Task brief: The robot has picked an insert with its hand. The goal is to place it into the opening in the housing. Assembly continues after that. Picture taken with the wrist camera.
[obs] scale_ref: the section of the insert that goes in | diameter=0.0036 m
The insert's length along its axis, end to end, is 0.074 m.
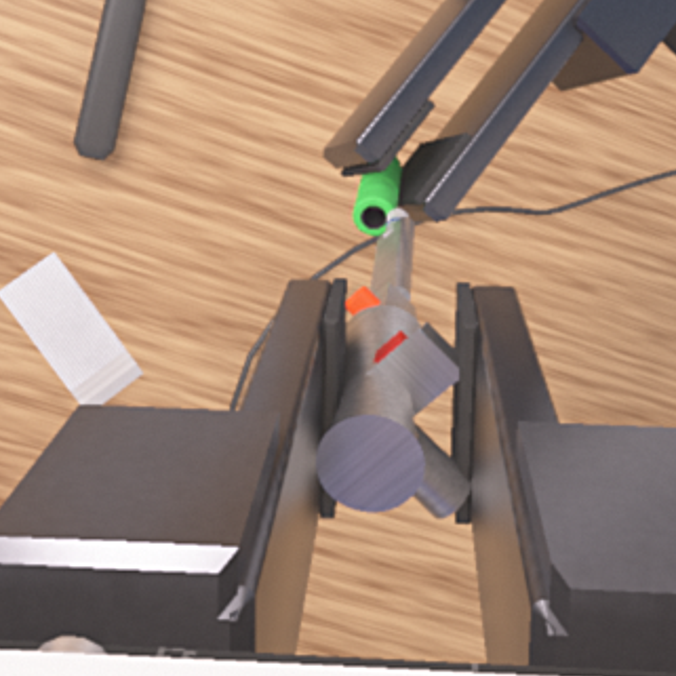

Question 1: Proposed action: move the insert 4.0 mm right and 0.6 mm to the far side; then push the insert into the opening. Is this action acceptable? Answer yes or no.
No. That move goes the wrong way. Tilt the insert's rear end 5 degrees to the far side, pivoting on its tip. Move the insert 4.0 mm left and 0.6 mm to the far side. Then slide it straight in.
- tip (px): (397, 218)
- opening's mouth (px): (373, 217)
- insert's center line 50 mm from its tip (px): (382, 354)
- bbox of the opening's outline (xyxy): [361, 206, 385, 228]
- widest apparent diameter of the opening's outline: 25 px
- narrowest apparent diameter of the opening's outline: 22 px
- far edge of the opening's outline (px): (372, 228)
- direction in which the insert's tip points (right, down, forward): [0.07, -0.24, 0.97]
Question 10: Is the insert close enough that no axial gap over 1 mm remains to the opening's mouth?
yes
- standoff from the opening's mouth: 0.3 mm
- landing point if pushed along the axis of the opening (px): (397, 218)
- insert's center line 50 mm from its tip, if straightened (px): (375, 389)
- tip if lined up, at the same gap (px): (373, 218)
